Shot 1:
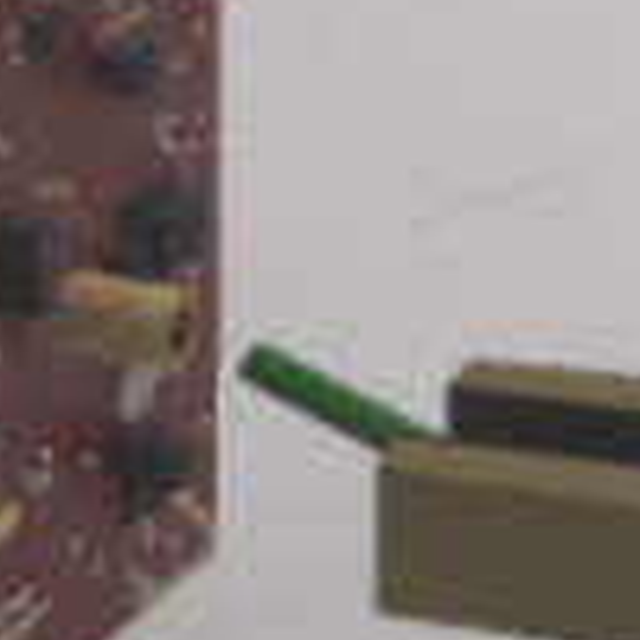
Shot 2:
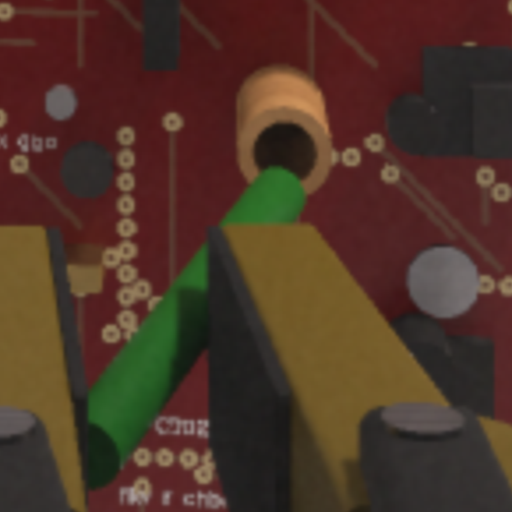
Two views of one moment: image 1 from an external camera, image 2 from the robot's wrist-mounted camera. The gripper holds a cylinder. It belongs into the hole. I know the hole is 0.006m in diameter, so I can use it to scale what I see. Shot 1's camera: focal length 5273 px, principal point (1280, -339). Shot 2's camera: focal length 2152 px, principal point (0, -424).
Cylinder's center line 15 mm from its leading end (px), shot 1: (352, 414)
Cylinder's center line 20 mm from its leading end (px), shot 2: (213, 282)
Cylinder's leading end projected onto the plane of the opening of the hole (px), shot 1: (176, 345)
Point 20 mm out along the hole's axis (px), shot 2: (292, 220)
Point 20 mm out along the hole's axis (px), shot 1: (344, 369)
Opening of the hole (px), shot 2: (285, 153)
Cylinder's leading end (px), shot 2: (278, 194)
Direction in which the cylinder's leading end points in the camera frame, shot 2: [0.38, -0.09, 0.92]
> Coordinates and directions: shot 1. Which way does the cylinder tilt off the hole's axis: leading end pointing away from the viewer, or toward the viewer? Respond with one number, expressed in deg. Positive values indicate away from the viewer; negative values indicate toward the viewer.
13
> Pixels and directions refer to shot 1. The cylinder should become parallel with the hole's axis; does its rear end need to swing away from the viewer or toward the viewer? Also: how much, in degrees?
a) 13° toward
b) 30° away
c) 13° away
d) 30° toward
c
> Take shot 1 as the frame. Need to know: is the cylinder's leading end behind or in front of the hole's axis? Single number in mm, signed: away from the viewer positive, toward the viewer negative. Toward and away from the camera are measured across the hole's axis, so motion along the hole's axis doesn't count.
0
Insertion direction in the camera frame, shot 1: [-0.94, -0.16, 0.30]
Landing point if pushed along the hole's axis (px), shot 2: (275, 163)
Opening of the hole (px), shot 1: (180, 333)
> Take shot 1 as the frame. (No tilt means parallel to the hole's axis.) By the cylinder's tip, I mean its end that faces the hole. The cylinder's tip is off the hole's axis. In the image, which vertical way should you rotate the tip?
Down
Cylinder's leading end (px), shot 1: (254, 362)
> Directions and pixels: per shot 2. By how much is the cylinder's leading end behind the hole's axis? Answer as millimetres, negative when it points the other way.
1
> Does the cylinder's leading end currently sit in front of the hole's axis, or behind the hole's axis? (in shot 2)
Behind
